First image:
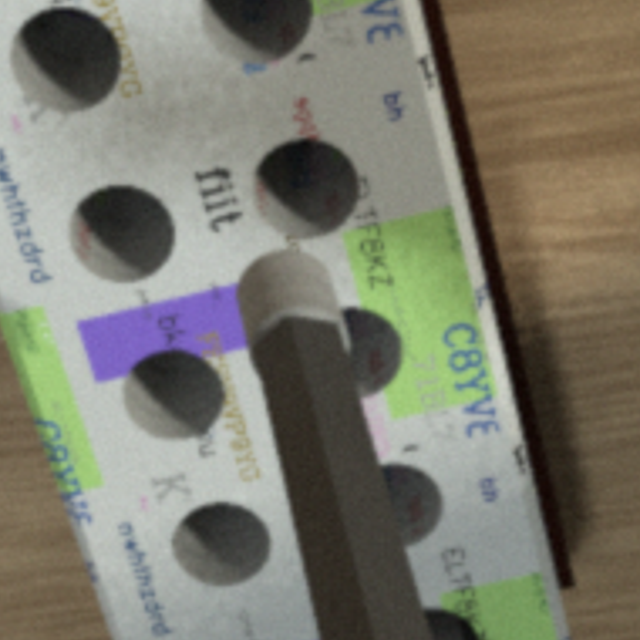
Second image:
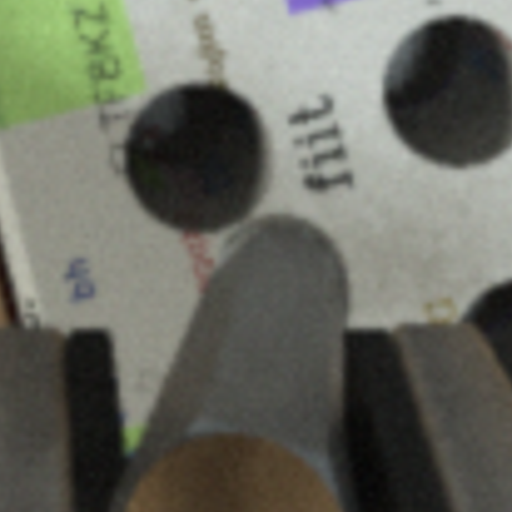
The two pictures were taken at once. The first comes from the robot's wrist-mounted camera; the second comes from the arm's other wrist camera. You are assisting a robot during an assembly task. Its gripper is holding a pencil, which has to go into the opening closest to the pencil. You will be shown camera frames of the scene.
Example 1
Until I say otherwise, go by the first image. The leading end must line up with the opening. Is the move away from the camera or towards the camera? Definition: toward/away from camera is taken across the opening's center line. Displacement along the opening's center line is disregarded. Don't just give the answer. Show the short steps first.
Leading end at (282, 286), opening at (305, 189)
Gap along the axis ≈ 34.9 mm
Pushed straight in, it lands at (279, 162)
Its miss has a component of 28.2 px towards the camera
Scale that way ≈ 7.73 px/mm
Offset = 28.2 / 7.73 = 3.6 mm
Answer: away
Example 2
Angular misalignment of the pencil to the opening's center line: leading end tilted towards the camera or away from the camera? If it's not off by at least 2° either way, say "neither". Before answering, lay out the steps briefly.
If it were straight, the pencil would be seen about 25° from end-on
It's seen about 32° from end-on
Its rear end leans 32 - 25 = 7° away from the camera, so its leading end points towards the camera
Answer: towards
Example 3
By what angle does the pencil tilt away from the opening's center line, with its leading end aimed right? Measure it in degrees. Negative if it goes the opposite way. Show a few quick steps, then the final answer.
Leading end at (282, 286)
50 mm back along its center line: (364, 593)
If it were straight, that would be at (289, 544)
The difference has a component of 73.2 px right
At about 12.05 px/mm, that's 73.2 / 12.05 = 6.1 mm
Its rear end leans asin(6.1 / 50) = 7° that way, so its leading end points left
Answer: -7
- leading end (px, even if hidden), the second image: (281, 281)
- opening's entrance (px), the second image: (199, 158)
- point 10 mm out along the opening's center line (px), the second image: (209, 177)
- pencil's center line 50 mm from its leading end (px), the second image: (267, 360)
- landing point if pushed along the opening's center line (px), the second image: (235, 199)
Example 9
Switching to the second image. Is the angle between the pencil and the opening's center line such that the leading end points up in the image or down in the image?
down
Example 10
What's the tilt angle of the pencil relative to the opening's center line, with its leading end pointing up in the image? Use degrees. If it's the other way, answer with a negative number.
-6
